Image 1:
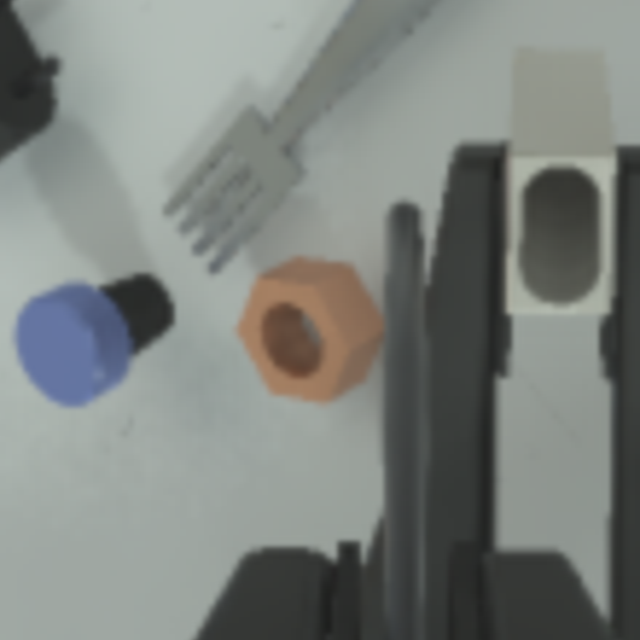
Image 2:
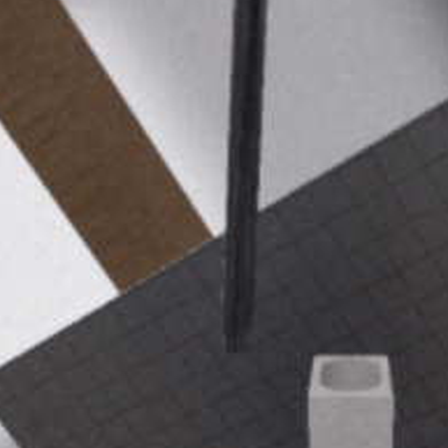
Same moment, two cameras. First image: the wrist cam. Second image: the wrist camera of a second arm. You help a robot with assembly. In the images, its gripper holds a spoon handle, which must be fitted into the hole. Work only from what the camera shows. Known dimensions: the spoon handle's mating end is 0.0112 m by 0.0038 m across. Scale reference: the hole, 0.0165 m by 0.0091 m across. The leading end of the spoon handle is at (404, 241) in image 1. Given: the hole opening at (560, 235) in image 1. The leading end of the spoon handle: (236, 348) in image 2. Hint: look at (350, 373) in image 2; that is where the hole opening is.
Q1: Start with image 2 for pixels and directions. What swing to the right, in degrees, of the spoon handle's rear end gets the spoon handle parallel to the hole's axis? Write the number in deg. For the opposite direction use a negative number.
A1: -4

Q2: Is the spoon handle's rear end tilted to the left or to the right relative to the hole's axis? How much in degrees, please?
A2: 4 deg right

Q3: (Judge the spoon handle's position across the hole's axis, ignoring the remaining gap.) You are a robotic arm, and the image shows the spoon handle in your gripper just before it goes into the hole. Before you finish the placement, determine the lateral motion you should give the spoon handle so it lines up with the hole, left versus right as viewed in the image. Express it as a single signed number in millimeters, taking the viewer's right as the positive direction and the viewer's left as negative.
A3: +16.9 mm

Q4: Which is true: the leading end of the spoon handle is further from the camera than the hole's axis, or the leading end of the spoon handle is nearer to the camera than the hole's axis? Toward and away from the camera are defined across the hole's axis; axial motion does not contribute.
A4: further

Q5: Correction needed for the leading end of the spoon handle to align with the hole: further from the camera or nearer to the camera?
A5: nearer

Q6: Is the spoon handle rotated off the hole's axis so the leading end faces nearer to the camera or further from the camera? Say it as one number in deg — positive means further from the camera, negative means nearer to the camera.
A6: -5

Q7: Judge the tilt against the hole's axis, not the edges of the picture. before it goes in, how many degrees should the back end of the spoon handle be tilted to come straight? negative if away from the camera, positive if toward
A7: +5°
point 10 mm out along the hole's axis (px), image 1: (561, 270)
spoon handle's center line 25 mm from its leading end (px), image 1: (405, 312)
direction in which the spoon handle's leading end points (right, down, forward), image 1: [0.03, -0.19, 0.98]
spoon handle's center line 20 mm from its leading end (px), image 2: (242, 212)
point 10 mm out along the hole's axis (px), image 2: (350, 308)
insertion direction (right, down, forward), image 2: [0.00, 0.96, 0.28]
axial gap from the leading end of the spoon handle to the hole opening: 3.7 mm
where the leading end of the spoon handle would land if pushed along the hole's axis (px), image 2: (237, 372)
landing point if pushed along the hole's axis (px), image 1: (407, 228)
